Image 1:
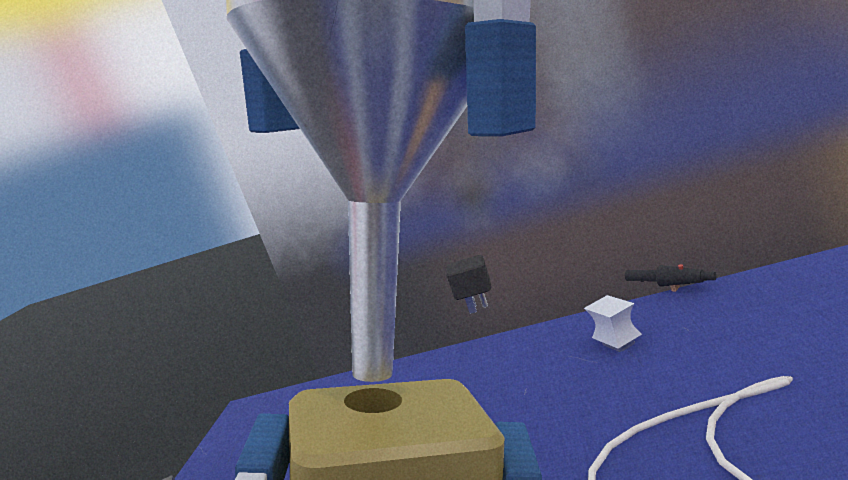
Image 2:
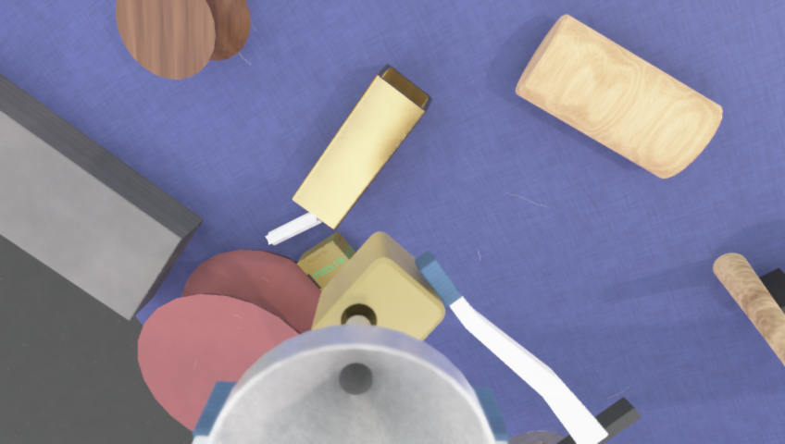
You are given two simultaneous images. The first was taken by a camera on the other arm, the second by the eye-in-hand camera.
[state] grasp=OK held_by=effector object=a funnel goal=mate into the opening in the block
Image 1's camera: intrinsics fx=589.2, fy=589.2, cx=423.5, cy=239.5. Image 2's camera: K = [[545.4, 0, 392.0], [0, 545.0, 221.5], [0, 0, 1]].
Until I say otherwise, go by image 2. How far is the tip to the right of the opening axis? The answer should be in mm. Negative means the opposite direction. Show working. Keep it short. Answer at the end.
Tip at (358, 327), opening at (358, 321)
Gap along the axis ≈ 5.9 mm
Pushed straight in, it lands at (358, 321)
Its miss has a component of 0.6 px to the left
Scale that way ≈ 2.94 px/mm
Offset = 0.6 / 2.94 = 0.2 mm
Answer: -0.2
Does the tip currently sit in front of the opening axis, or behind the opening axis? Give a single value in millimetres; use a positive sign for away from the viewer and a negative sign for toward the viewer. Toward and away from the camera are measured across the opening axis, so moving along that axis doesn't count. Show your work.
Image 2: tip at (358, 327), opening at (358, 321)
Image 1: tip at (372, 373), opening at (373, 400)
Let g be the gap along the axis, d the offset away from image 2's camera, and s the offset to the right in image 2
s ≈ -0.2 mm
In image 2 it looks 2.2 mm out along the axis: 0.34 g + 0.94 d = 2.2
In image 1 it looks 5.4 mm out along the axis: 0.91 g - 0.31 d - 0.27 s = 5.4
Solving: g = 5.9 mm, d = 0.2 mm
Answer: 0.2
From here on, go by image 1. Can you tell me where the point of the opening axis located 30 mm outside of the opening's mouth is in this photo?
(374, 263)
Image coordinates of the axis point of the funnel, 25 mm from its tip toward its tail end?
(373, 259)
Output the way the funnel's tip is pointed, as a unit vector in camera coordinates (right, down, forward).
[-0.02, 0.99, 0.16]
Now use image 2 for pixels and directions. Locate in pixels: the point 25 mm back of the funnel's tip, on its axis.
(356, 359)
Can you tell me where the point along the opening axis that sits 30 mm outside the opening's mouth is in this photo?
(357, 357)
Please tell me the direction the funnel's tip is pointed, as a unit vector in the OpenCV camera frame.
[-0.05, -0.17, 0.98]
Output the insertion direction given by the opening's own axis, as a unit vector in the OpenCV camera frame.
[-0.05, -0.17, 0.98]
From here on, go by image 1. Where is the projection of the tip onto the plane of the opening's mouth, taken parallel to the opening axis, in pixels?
(372, 399)
